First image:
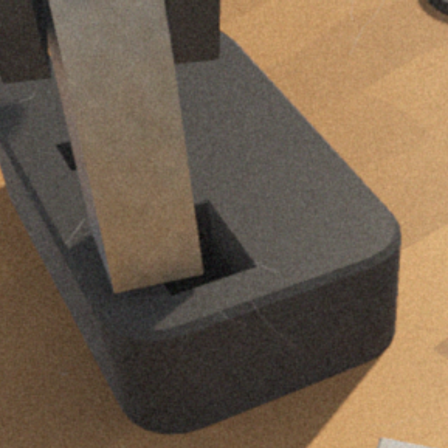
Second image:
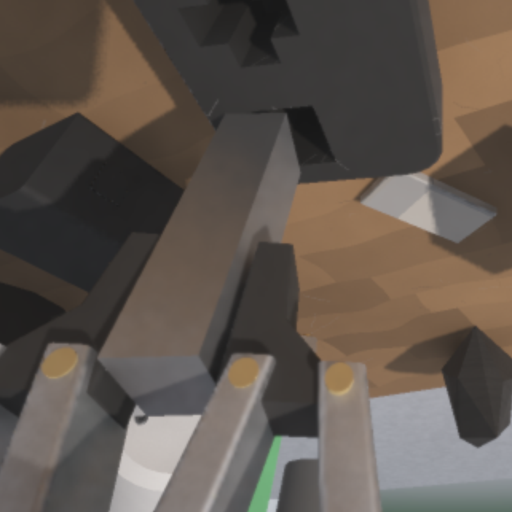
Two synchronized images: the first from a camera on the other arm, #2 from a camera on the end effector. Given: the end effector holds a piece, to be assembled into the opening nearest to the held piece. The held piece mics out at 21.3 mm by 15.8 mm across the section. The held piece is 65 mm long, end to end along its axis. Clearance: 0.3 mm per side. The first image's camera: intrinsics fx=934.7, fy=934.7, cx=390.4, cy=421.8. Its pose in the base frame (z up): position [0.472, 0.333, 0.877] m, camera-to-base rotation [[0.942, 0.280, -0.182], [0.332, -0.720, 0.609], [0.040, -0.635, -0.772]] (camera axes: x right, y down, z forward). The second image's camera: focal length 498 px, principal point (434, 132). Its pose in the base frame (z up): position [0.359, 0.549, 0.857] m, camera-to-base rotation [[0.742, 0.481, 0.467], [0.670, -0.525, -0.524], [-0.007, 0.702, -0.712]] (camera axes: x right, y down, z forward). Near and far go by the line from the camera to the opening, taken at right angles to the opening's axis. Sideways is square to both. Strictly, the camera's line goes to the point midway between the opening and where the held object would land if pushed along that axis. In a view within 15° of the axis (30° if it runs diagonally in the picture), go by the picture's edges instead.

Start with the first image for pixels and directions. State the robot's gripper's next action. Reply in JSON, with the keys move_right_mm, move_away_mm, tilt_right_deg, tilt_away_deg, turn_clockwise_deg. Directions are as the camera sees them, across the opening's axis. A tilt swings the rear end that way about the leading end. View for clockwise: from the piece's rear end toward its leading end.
{"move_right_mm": 8.2, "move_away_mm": 1.9, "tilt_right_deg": -1, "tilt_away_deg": -7, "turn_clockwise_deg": -7}

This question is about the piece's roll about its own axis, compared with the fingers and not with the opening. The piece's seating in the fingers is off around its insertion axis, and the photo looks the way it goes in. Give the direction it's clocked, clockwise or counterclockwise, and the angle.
counterclockwise, 7°

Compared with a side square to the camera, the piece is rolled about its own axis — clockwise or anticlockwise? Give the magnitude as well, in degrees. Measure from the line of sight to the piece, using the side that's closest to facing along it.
Anticlockwise, 7 deg
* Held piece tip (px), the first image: (145, 251)
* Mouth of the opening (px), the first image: (190, 245)
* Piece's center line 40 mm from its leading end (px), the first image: (104, 31)
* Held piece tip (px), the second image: (264, 144)
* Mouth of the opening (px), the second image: (295, 139)
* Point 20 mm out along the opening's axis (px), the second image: (279, 197)
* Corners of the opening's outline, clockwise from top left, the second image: (251, 112), (312, 106), (335, 162), (281, 167)
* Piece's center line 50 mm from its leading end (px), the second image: (201, 309)
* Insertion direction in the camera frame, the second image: [0.01, -0.70, 0.71]
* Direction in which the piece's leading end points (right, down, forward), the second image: [-0.02, -0.62, 0.79]
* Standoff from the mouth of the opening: 1.5 mm
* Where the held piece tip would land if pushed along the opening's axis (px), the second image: (266, 140)
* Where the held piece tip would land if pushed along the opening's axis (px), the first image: (147, 258)

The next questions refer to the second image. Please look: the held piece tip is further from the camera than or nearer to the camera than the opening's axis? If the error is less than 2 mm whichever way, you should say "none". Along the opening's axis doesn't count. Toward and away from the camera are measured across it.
Further

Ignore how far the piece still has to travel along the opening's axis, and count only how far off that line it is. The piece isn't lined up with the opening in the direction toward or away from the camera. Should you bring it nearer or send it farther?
Nearer
